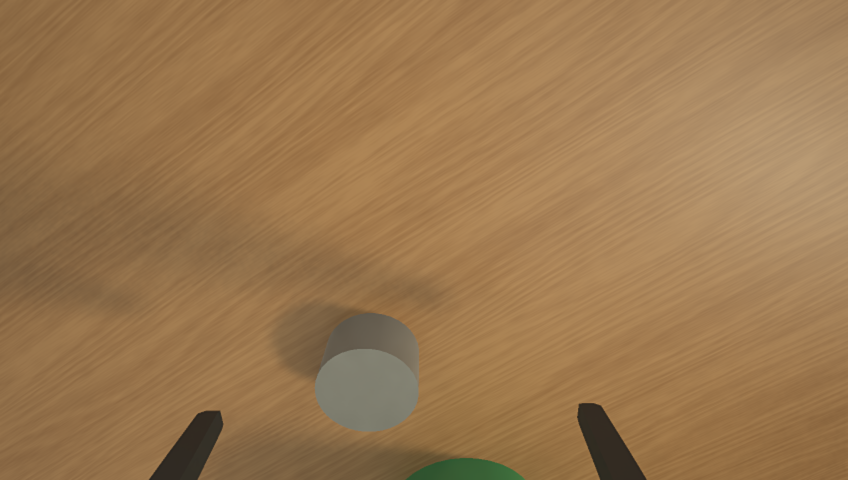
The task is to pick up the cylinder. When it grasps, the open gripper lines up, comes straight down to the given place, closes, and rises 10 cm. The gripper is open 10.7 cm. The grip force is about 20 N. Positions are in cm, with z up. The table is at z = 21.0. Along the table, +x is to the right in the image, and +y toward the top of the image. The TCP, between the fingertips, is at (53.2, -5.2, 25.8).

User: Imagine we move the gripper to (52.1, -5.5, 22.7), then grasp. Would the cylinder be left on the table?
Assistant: No

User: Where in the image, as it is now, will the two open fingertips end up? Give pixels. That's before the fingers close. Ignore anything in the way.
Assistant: (225, 363) and (521, 357)

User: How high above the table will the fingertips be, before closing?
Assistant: 1.7 cm

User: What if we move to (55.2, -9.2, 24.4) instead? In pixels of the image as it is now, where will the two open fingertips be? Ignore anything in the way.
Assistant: (312, 474) and (610, 469)

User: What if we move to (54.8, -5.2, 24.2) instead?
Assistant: (290, 382) and (615, 376)

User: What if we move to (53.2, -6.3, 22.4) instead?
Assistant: (261, 374) and (547, 369)

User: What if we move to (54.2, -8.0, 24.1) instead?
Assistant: (281, 445) and (582, 440)

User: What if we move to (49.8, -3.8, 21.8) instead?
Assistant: (166, 308) and (459, 301)

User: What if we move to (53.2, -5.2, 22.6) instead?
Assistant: (255, 353) and (552, 347)
